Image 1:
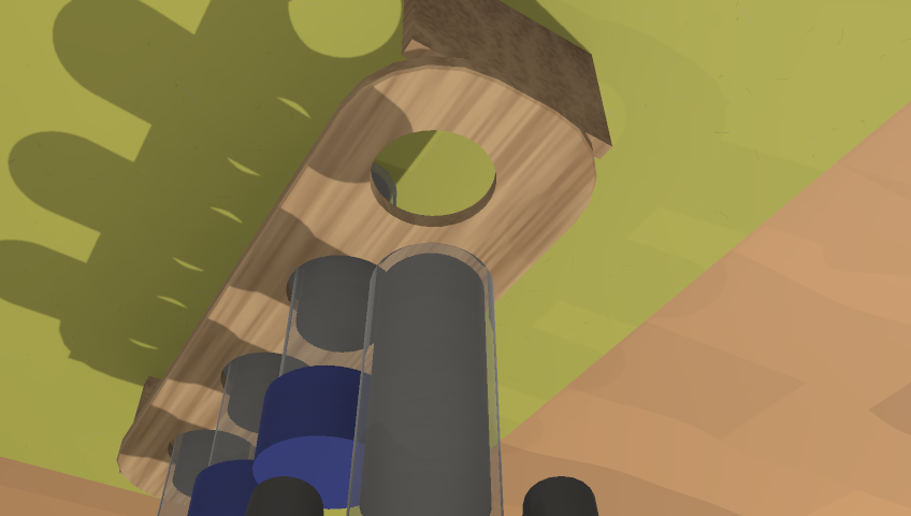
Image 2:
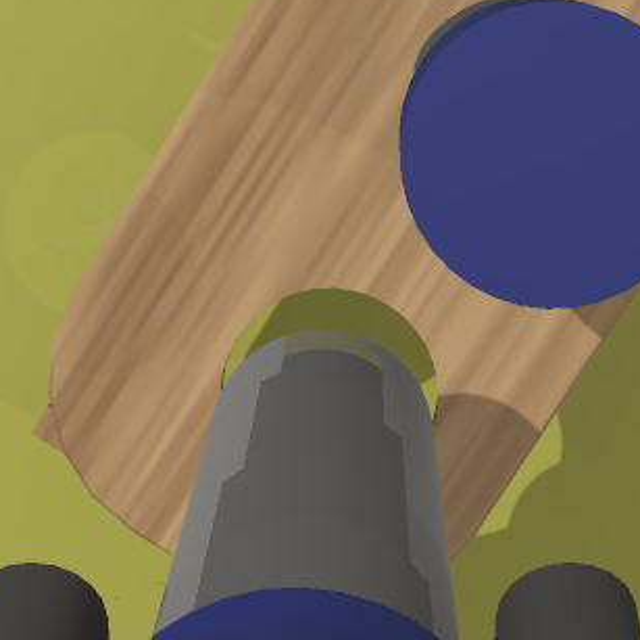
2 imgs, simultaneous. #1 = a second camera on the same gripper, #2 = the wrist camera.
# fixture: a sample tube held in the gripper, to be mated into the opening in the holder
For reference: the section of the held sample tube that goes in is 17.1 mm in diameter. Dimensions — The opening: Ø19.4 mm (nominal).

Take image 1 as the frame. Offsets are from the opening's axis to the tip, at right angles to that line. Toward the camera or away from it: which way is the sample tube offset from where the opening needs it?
Away

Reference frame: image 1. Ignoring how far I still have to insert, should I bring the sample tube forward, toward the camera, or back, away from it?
I should bring it forward.

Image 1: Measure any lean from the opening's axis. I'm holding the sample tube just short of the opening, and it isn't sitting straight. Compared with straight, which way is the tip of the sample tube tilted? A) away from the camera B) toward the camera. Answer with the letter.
A

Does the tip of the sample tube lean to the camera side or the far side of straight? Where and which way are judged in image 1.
It leans to the far side, by 3°.
